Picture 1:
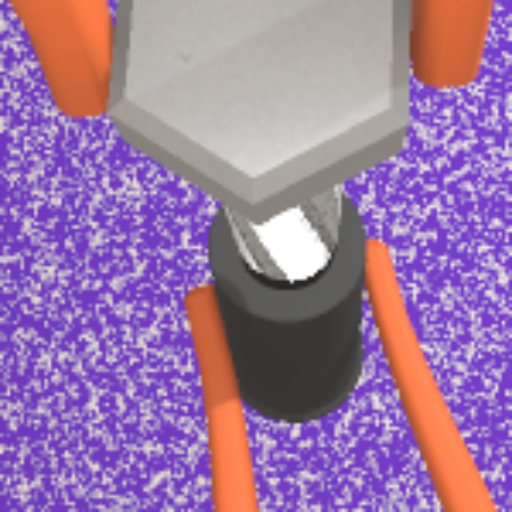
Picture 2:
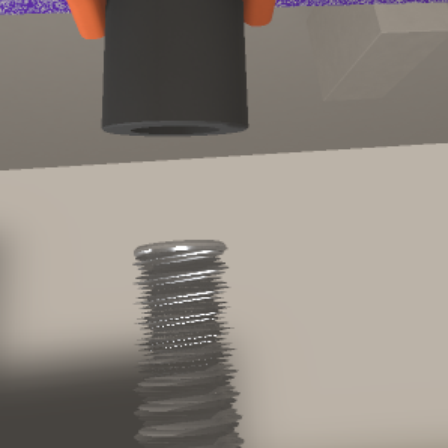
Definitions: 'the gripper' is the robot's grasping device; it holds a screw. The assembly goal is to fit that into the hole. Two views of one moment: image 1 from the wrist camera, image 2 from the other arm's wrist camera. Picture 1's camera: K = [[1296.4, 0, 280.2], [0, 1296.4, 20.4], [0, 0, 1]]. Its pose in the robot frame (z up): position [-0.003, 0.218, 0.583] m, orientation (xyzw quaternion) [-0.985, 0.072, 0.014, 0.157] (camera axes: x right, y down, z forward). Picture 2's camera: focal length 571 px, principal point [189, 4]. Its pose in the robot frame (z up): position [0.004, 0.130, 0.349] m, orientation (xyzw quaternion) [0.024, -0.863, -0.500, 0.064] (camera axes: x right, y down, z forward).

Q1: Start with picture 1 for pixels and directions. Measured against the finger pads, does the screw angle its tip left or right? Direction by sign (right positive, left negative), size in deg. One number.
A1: 1
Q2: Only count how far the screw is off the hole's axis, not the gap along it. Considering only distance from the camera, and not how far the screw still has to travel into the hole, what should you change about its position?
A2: Move it farther from the camera
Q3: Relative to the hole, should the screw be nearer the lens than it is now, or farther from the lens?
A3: Farther
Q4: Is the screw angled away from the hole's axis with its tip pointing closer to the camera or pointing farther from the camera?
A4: Farther
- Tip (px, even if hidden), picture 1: [287, 230]
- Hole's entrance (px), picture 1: [287, 243]
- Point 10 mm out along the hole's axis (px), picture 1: [285, 225]
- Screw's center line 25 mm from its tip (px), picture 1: [284, 205]
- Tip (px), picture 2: [179, 245]
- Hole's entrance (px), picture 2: [175, 130]
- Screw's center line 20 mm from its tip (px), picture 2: [185, 359]
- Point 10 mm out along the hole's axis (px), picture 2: [175, 175]
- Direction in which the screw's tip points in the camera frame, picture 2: [-0.06, -0.87, 0.48]
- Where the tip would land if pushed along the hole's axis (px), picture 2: [179, 127]
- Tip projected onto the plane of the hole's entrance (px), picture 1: [290, 272]
